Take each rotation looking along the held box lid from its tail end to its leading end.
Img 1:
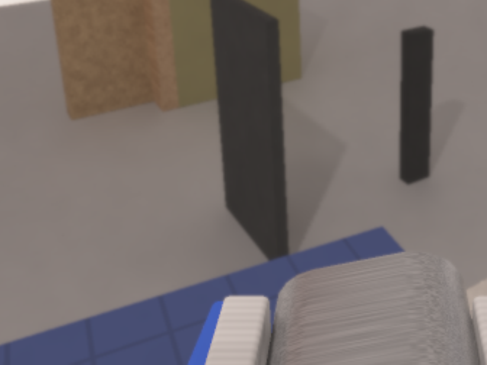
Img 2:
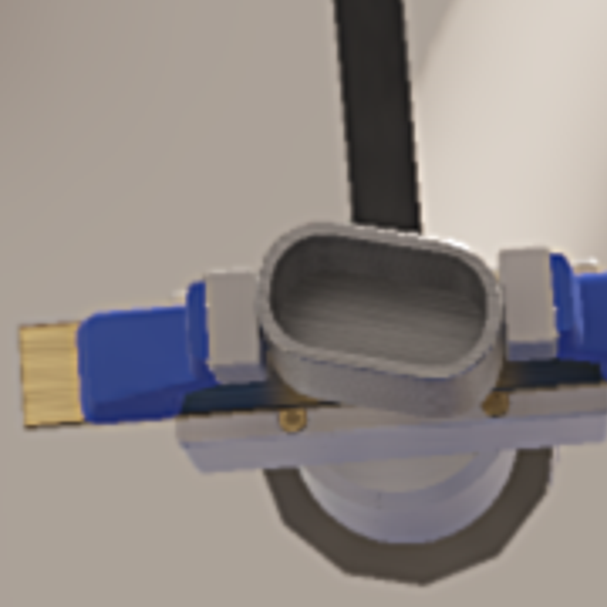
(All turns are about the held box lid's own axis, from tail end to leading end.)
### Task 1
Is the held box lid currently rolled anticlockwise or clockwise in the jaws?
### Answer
anticlockwise
